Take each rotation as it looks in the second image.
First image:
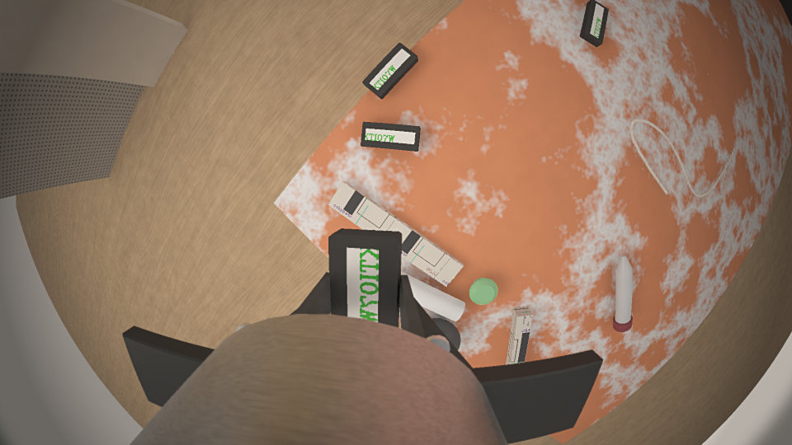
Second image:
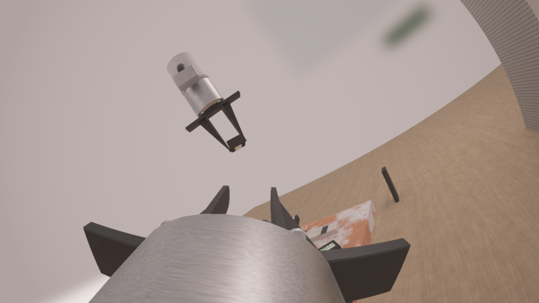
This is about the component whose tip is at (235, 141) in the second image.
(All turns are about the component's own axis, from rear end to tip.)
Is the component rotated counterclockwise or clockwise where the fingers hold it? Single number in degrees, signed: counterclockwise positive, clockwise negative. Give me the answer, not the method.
-8
